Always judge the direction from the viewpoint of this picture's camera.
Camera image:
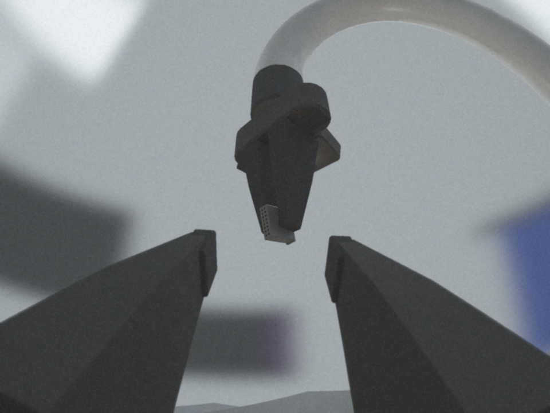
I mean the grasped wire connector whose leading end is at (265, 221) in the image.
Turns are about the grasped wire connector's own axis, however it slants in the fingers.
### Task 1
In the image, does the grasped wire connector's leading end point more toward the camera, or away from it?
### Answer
Toward
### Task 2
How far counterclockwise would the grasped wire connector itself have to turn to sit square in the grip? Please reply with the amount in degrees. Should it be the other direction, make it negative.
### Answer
-4
